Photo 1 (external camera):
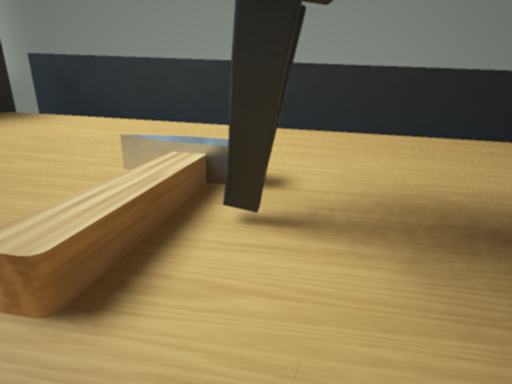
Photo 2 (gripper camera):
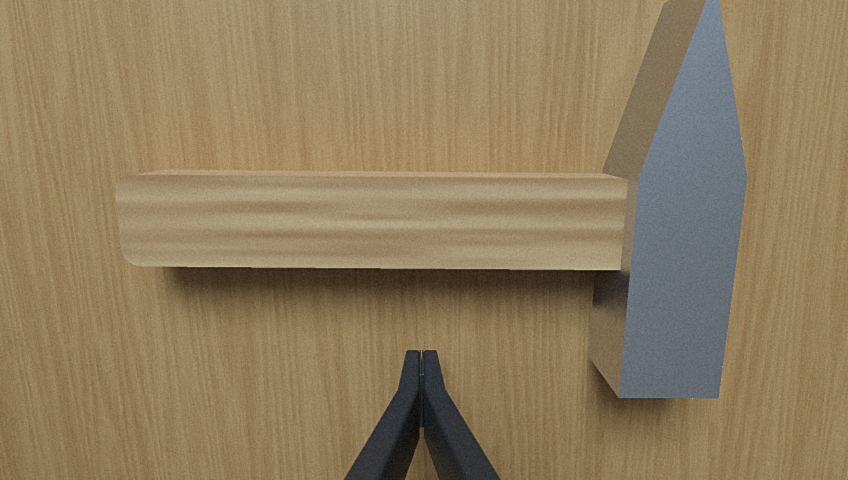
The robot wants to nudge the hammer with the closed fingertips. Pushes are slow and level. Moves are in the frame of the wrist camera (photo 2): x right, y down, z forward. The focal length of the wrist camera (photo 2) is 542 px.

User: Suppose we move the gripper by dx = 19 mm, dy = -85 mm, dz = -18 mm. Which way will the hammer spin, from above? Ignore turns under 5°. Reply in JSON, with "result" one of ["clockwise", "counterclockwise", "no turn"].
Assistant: {"result": "clockwise"}

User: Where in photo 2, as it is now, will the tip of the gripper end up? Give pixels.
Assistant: (485, 106)

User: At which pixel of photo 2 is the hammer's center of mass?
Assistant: (640, 233)

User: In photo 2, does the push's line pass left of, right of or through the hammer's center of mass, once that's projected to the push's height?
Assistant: Left of it

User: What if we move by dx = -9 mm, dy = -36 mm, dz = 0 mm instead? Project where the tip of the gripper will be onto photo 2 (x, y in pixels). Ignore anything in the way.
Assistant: (395, 266)
